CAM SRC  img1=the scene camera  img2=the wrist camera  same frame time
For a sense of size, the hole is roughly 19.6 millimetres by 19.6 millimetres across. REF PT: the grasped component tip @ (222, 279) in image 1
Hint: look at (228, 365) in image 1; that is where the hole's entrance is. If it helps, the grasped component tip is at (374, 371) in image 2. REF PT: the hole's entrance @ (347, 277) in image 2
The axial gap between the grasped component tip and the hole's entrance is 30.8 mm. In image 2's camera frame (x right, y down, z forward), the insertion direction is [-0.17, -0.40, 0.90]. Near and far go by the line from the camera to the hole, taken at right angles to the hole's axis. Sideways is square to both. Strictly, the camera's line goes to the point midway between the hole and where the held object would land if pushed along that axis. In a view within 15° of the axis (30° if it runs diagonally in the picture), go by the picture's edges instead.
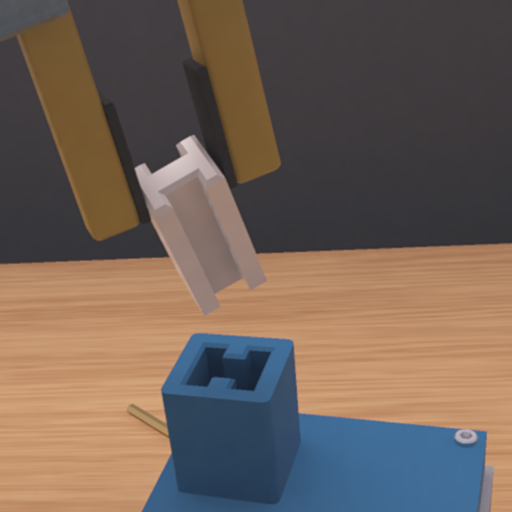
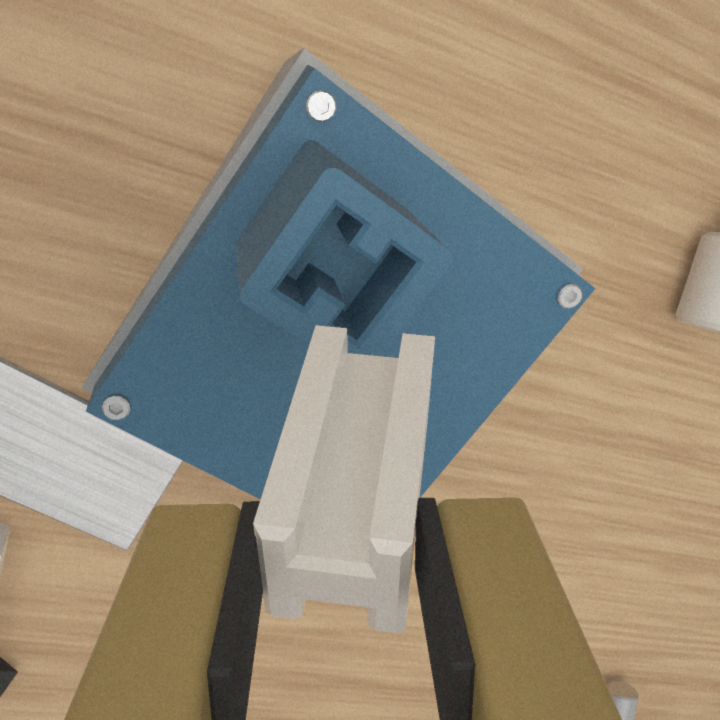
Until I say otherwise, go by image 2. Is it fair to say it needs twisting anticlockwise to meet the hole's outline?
No
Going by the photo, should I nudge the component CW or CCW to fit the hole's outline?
Nudge it 37° CW.
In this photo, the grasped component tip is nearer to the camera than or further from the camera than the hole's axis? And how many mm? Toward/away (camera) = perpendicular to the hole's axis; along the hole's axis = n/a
Further, 5 mm
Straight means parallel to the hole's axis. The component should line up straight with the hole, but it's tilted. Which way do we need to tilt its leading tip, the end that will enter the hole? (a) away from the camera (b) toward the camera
a
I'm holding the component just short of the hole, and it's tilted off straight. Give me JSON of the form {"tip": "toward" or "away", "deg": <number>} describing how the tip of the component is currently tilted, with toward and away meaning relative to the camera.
{"tip": "toward", "deg": 7}
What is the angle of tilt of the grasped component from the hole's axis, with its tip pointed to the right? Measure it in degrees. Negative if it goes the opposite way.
22
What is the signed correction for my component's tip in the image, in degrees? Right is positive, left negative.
-22°
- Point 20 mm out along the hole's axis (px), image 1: (221, 304)
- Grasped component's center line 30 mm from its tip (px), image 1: (186, 200)
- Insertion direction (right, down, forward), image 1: [0.15, 0.82, 0.55]
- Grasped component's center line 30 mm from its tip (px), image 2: (344, 523)
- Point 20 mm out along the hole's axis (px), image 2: (366, 313)
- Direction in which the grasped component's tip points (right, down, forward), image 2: [0.14, -0.63, 0.76]
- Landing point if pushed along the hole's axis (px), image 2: (345, 305)
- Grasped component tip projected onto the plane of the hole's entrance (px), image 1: (233, 376)
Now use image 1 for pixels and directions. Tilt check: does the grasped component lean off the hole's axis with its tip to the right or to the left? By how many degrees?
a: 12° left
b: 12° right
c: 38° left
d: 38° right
b
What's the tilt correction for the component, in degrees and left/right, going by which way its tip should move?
12° left
